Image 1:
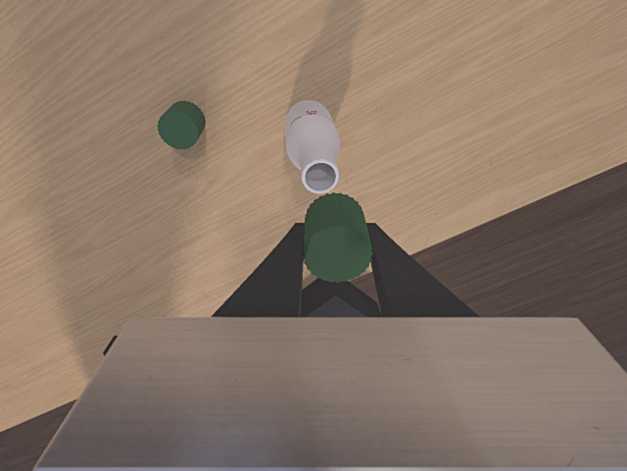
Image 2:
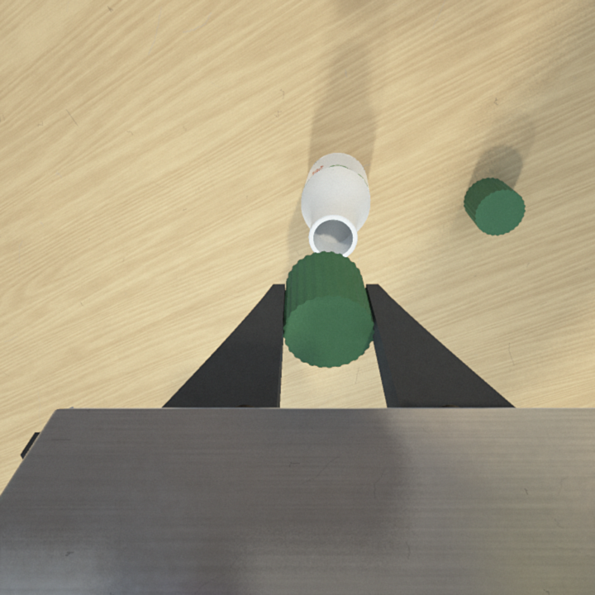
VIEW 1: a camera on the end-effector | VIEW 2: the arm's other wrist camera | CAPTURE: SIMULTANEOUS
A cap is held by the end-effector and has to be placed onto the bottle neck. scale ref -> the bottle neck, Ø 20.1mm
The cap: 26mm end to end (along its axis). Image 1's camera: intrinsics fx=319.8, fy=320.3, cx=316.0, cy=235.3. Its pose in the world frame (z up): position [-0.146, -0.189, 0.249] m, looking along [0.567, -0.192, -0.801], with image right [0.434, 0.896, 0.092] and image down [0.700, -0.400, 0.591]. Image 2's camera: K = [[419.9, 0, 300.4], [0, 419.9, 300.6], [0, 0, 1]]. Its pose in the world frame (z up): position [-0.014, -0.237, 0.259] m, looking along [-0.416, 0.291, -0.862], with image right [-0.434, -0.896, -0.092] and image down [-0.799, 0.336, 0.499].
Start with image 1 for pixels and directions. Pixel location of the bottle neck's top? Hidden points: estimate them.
[320, 177]
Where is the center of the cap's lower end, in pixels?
[334, 219]
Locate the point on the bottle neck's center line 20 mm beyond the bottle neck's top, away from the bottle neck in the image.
[324, 195]
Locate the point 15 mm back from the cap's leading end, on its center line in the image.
[336, 239]
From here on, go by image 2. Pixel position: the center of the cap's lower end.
[324, 285]
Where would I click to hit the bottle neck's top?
[333, 238]
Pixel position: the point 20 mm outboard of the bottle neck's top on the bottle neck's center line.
[331, 258]
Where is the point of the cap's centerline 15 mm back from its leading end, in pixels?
[326, 311]
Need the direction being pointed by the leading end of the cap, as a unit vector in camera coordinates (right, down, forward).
[0.00, -0.55, 0.84]
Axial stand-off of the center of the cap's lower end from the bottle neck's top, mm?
41.0 mm
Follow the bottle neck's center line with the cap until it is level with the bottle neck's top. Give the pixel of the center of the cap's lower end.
[328, 239]
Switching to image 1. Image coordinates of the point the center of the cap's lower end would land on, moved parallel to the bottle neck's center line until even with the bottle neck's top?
[323, 176]
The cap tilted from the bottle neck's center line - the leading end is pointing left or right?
right
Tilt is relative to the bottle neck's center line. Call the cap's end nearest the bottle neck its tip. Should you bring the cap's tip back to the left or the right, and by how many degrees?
The left, 4°
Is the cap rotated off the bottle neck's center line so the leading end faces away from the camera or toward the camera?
away
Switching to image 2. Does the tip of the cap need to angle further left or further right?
Further right
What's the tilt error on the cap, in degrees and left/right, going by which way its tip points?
5° left
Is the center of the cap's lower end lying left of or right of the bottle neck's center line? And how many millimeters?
left, 1.7 mm
